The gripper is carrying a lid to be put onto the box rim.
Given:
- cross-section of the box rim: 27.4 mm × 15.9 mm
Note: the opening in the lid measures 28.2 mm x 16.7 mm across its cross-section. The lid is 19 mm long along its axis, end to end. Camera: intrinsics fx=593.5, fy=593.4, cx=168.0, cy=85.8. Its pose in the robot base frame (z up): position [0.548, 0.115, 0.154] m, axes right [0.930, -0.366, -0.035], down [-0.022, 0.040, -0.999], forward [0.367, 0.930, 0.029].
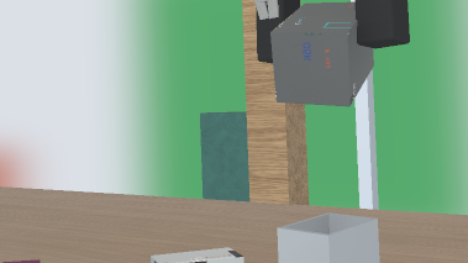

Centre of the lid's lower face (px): (327, 83)
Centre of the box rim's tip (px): (328, 223)
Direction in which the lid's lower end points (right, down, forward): [0.14, 0.93, 0.33]
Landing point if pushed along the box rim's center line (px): (333, 227)
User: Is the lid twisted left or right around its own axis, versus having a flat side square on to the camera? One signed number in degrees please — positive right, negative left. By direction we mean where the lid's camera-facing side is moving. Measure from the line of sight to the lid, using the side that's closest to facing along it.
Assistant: -15
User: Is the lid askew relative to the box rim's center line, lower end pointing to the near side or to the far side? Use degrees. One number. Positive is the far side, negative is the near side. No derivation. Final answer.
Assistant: 22
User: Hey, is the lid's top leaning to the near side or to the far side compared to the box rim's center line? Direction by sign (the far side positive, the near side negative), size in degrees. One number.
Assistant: -22
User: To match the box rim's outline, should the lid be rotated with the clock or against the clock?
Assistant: with
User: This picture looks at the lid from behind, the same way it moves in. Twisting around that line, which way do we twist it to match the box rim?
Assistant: Clockwise.
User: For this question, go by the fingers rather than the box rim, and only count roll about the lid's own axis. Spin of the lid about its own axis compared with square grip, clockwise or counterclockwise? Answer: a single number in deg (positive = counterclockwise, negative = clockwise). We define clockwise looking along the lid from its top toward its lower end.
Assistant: 15
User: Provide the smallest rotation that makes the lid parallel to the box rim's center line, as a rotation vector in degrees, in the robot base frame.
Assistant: [-17, 13, 0]
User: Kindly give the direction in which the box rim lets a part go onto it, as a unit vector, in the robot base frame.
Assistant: [0.00, 0.00, -1.00]
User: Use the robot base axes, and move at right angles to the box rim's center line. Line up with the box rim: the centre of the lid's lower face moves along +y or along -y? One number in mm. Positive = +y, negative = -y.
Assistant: 5.3
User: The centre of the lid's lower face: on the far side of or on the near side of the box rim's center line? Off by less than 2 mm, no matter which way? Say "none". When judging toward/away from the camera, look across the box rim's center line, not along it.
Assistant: Near side
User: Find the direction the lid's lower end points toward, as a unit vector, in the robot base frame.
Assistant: [0.23, 0.29, -0.93]
